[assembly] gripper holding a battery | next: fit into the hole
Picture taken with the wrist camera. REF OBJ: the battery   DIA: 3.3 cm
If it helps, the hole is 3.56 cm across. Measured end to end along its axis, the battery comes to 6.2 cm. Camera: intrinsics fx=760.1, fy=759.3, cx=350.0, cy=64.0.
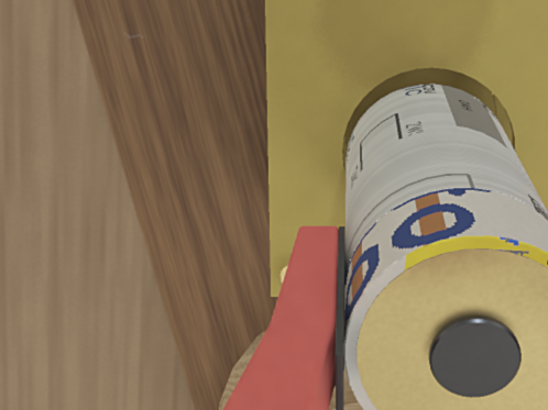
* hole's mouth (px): (428, 151)
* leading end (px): (427, 160)
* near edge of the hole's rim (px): (405, 71)
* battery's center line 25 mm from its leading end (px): (441, 218)
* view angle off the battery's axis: 24°
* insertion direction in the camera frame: [-0.01, -0.24, 0.97]
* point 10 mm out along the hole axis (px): (434, 169)
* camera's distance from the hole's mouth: 15.8 cm
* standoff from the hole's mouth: 2 mm
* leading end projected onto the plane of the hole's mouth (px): (426, 156)
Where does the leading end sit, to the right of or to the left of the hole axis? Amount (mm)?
1 mm left
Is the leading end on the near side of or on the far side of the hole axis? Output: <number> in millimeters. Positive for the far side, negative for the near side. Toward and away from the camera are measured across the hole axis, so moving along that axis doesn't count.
1
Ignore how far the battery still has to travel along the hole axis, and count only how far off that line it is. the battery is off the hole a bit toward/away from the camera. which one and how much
away, 1 mm
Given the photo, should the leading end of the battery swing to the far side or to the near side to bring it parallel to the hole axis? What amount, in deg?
2° to the far side
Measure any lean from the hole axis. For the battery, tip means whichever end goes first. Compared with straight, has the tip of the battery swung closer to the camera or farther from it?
closer
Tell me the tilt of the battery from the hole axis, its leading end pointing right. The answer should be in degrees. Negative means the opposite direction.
1
